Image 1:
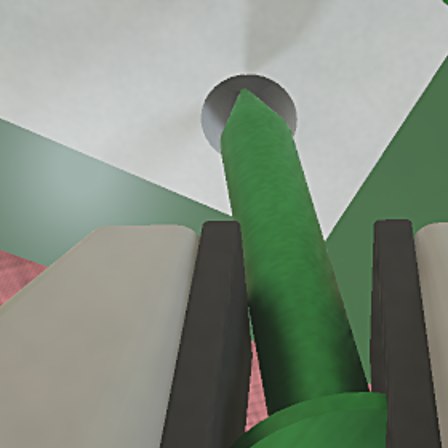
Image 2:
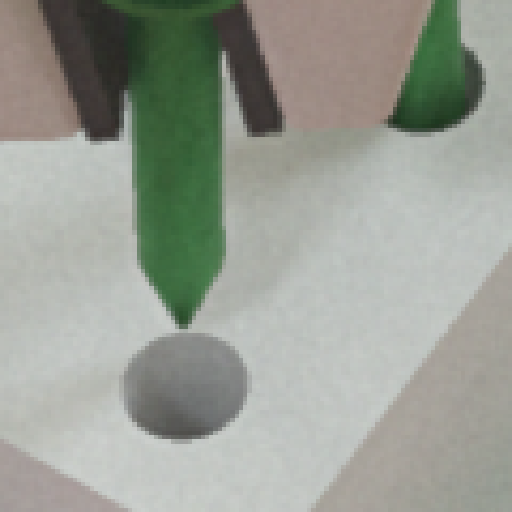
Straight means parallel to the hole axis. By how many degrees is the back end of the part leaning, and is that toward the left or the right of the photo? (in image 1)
5°, toward the right.
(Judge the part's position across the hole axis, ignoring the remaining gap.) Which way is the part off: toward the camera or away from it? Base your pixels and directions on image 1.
Toward the camera, 3.4 mm.
